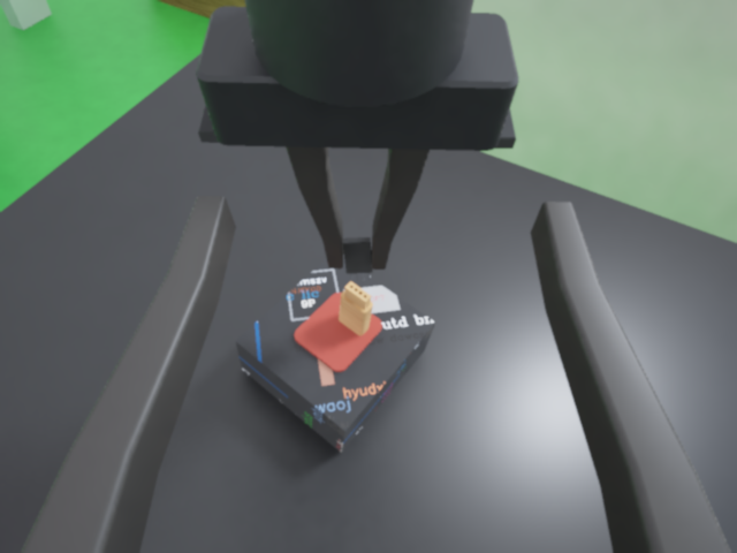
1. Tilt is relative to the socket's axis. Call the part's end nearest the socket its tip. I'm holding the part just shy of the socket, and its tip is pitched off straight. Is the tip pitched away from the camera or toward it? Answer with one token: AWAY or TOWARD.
TOWARD
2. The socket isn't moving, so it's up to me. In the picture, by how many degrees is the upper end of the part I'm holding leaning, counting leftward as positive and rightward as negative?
10°
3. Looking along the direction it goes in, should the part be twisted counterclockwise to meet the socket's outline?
No.
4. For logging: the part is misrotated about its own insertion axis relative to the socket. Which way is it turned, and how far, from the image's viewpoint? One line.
counterclockwise 38 degrees
